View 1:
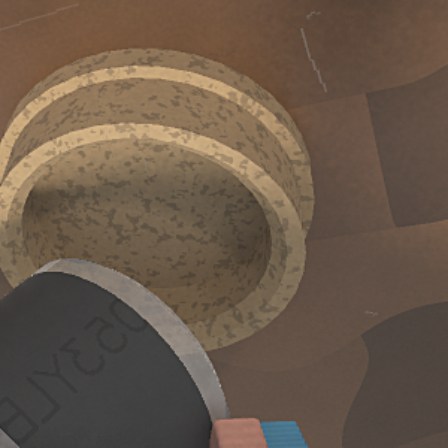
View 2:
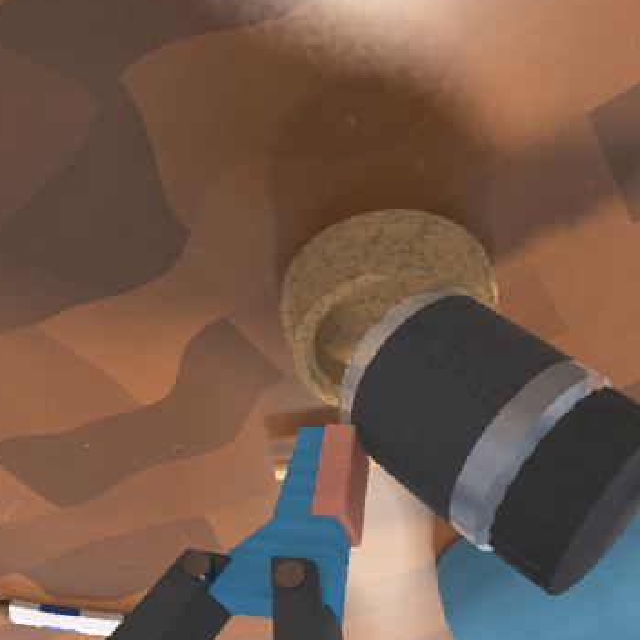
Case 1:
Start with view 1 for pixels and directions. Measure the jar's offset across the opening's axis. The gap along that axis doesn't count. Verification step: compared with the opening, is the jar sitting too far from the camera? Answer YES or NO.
YES
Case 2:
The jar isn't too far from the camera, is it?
Yes, it is.
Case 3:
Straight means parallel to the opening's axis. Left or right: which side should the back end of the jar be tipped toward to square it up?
Right
